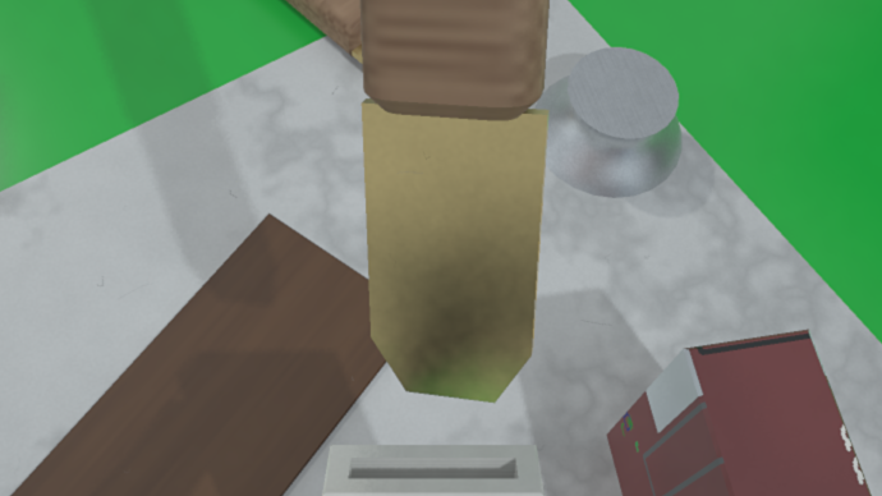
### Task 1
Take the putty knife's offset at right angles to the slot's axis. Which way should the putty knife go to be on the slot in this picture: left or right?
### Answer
left

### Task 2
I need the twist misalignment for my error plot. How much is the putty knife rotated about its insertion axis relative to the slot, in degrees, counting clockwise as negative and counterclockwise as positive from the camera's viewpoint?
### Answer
-12°

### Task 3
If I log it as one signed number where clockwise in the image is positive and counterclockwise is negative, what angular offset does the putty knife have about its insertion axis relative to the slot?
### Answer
12°

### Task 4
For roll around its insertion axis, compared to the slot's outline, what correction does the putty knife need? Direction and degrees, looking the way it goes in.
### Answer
Counterclockwise 12°
